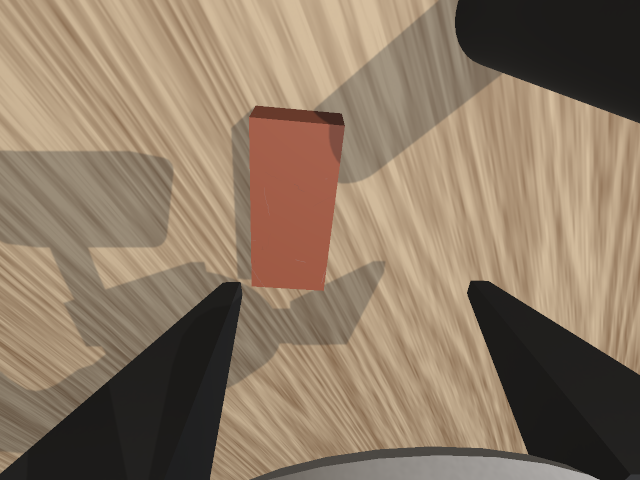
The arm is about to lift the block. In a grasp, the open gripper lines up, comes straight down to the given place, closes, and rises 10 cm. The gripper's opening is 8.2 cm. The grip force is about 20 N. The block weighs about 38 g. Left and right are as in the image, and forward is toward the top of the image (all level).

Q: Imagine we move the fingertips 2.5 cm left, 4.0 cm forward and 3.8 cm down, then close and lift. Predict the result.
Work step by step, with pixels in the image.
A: Open fingertips: [181, 143] and [394, 143]
Their height above the table: 0.7 cm
Way in: clear.
The fingers overlap it by 1.0 cm from their tips.
Width at the pads: 3.3 cm
Once gripped, the pads press on it head-on.
Weight: about 38 g
Center of mass: [292, 207], 2.7 cm horizontally from the middle of where it's gripped
The pads can hold that.
Answer: It's held firmly, and lifts cleanly.

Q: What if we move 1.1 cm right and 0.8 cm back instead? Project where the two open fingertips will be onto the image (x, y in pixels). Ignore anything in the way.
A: [274, 303] and [493, 301]

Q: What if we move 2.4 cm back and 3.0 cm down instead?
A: [258, 283] and [433, 282]

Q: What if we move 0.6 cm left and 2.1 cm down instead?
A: [235, 253] and [435, 252]

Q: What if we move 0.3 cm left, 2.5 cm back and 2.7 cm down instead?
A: [250, 289] and [428, 288]

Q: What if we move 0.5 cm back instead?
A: [243, 297] and [465, 295]

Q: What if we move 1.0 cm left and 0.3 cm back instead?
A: [215, 294] and [440, 292]
